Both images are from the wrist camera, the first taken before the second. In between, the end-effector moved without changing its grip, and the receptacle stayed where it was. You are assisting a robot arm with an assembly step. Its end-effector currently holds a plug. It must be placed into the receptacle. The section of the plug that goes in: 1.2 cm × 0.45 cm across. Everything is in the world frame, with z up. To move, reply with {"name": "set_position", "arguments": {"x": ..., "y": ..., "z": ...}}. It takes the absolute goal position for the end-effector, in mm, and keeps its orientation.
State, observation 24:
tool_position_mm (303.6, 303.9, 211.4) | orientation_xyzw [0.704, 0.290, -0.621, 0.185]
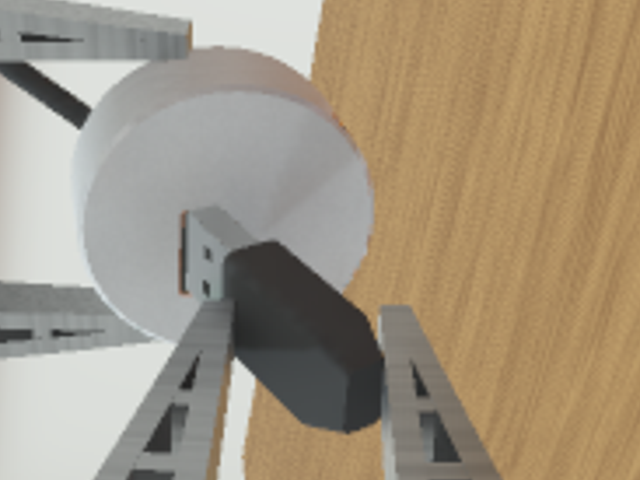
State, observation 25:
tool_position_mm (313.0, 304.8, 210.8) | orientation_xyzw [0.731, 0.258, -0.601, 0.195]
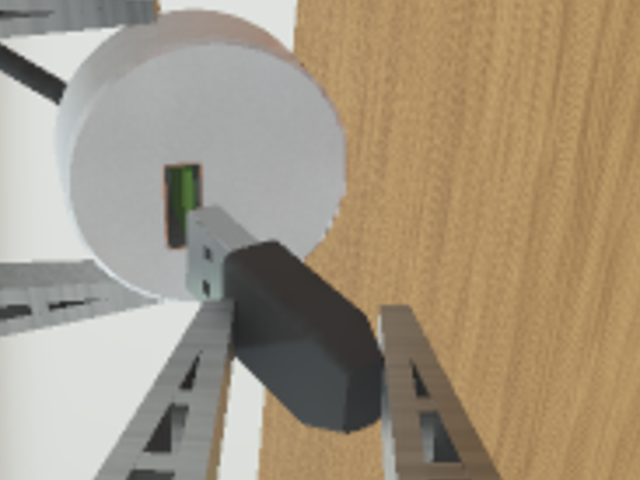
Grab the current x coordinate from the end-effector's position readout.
313.0
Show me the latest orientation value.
[0.731, 0.258, -0.601, 0.195]
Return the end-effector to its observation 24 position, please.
{"name": "set_position", "arguments": {"x": 303.6, "y": 303.9, "z": 211.4}}
